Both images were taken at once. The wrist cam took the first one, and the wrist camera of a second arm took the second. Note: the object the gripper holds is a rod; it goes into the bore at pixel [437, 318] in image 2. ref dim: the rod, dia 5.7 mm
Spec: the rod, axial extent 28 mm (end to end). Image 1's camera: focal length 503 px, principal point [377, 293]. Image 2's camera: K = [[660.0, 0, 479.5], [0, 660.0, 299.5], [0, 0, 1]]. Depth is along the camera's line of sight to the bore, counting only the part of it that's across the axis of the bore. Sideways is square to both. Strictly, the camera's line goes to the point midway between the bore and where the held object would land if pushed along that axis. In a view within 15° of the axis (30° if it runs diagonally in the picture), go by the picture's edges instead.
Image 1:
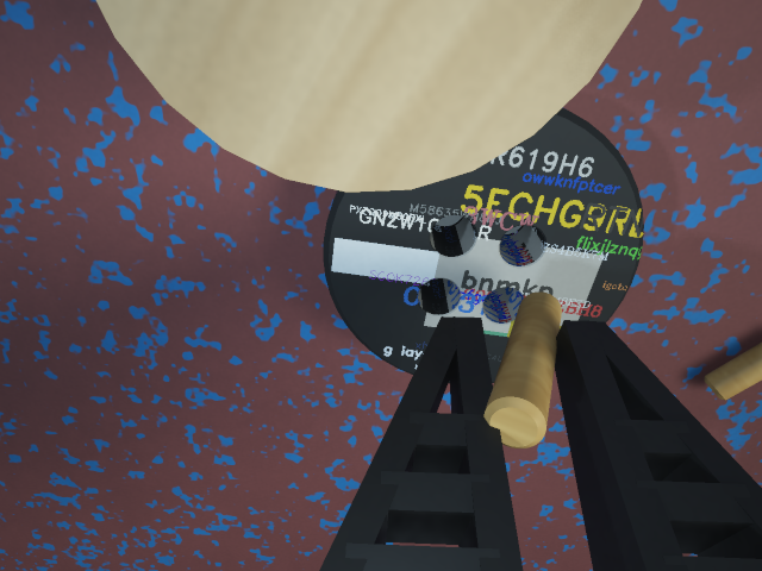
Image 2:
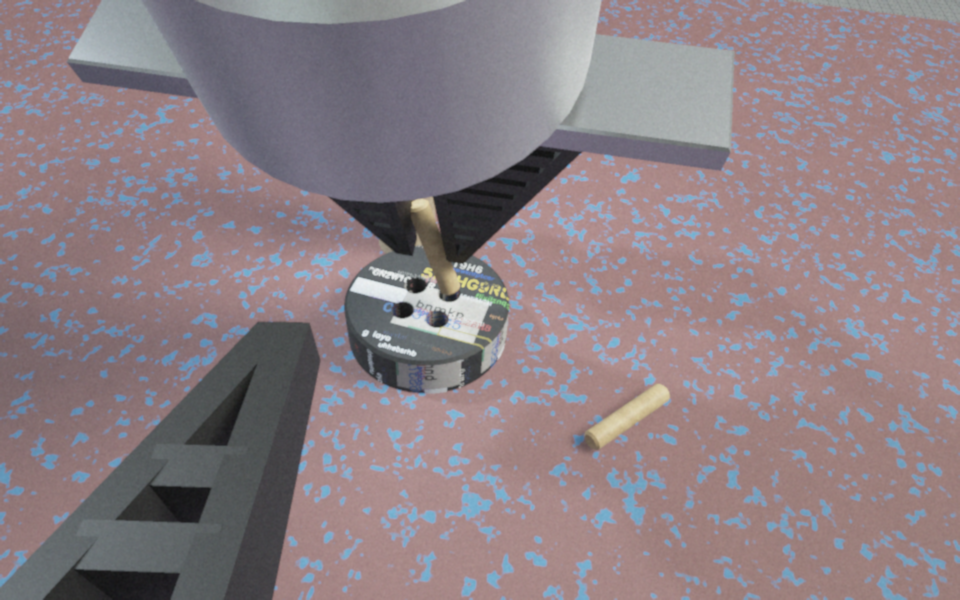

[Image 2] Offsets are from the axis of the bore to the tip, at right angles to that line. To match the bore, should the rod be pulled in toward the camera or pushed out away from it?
Pulled in
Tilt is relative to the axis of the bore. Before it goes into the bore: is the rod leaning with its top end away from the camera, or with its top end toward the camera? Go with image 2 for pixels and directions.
away
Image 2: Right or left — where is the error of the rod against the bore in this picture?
Right
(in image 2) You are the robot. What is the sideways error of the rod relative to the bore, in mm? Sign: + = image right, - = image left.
+4 mm
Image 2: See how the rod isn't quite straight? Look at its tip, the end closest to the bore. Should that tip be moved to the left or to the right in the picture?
Left
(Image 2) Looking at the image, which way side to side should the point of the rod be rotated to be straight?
Left
